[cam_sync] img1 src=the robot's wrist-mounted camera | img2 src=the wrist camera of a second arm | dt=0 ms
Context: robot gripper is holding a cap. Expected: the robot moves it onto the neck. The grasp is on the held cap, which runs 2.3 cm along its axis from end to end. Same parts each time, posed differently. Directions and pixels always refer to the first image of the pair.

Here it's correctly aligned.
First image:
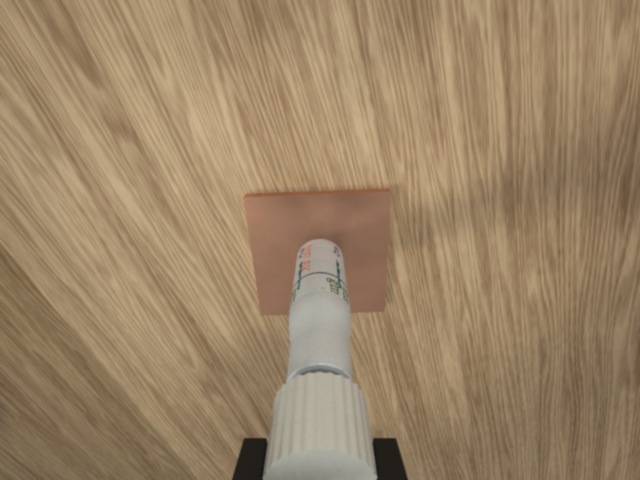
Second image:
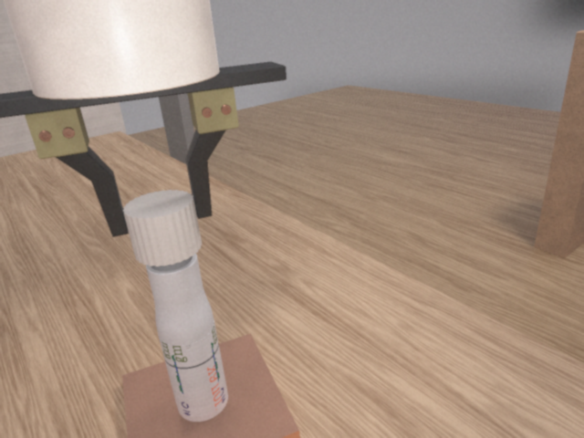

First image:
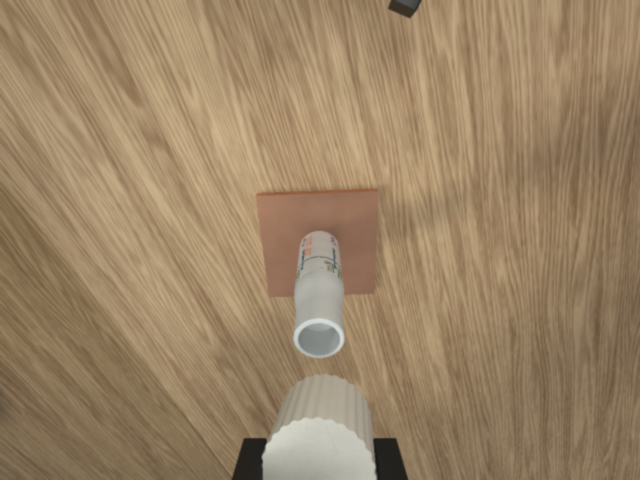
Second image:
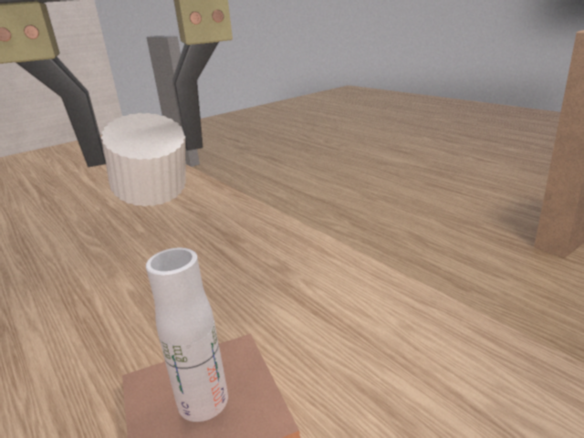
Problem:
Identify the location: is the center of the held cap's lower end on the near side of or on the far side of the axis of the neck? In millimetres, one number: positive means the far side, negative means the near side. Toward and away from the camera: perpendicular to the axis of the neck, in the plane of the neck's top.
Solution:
-5.2

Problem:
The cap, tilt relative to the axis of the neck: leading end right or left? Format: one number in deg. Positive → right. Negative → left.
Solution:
6

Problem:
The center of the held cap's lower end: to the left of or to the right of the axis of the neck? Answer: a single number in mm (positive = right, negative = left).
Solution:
2.2

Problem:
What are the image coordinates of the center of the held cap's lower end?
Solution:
(325, 417)
